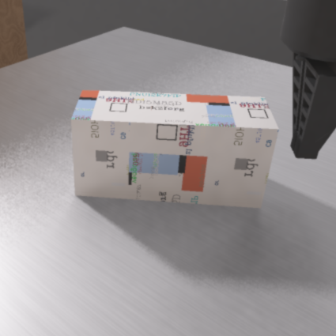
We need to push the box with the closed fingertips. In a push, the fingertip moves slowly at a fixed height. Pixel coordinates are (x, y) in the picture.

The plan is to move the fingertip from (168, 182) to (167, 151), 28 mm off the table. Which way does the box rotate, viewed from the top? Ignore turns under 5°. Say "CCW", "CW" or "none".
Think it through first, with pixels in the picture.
In the picture, it goes mostly up.
The center of mass is at (168, 147).
The push's line passes through the center of mass.
Pushing up, through the center of mass, slides it with almost no turn.
Answer: none
